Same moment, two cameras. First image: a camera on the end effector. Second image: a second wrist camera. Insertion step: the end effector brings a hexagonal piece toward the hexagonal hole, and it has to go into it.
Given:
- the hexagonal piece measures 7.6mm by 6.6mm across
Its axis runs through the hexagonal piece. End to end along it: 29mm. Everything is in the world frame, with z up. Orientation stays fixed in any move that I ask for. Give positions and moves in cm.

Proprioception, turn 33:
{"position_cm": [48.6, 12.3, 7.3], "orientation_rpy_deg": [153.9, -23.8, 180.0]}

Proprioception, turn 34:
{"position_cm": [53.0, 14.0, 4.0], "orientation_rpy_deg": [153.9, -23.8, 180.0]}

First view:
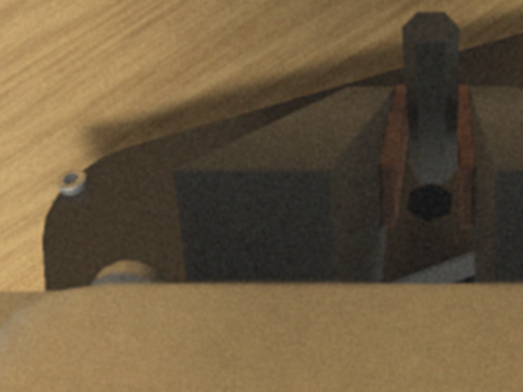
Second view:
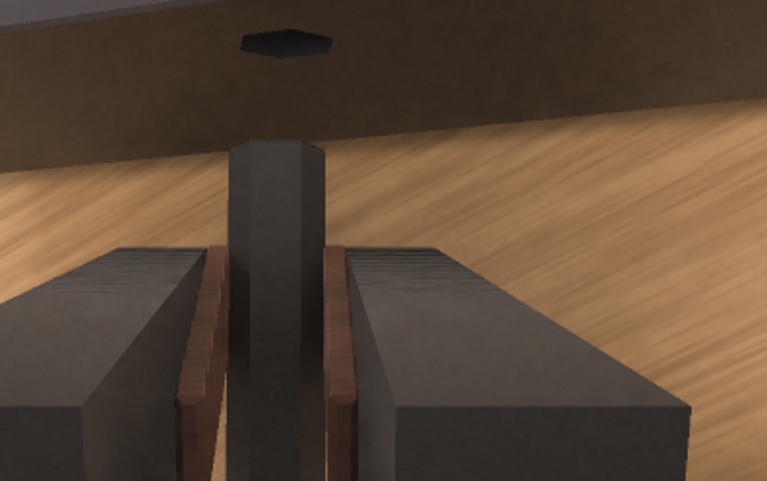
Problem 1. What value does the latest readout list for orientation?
[153.9, -23.8, 180.0]
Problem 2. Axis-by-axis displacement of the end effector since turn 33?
[4.4, 1.7, -3.3]
